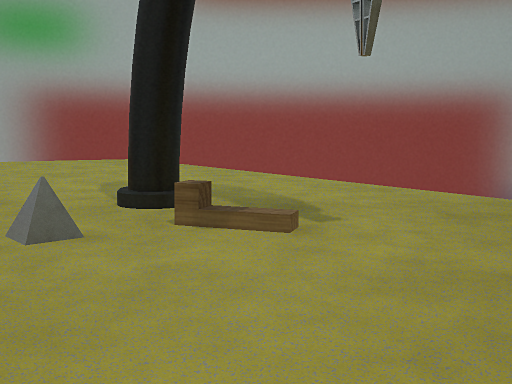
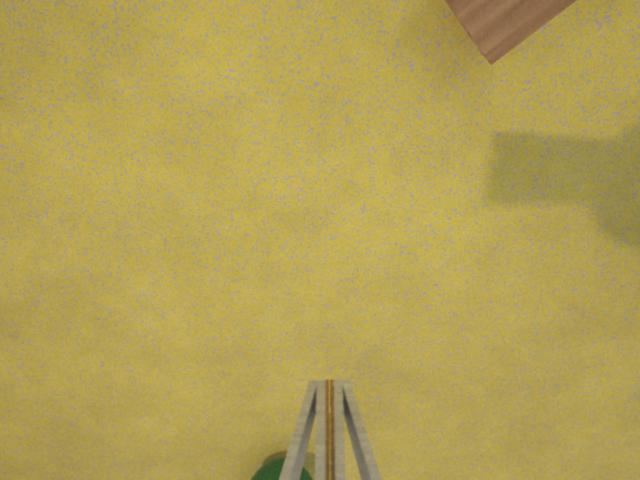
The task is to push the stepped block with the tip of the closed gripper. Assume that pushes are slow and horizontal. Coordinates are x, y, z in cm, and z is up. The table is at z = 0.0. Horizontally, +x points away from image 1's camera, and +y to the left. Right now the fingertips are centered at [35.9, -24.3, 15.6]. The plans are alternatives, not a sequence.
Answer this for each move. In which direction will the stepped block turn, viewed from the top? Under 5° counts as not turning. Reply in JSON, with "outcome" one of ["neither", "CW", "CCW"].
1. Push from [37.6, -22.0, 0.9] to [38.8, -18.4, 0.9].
{"outcome": "neither"}
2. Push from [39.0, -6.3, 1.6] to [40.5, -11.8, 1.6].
{"outcome": "CW"}
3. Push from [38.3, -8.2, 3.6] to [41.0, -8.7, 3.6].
{"outcome": "CW"}
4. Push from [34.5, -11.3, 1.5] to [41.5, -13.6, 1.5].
{"outcome": "CCW"}
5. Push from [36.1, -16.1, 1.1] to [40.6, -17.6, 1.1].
{"outcome": "CCW"}
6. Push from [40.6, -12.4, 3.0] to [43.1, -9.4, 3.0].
{"outcome": "neither"}
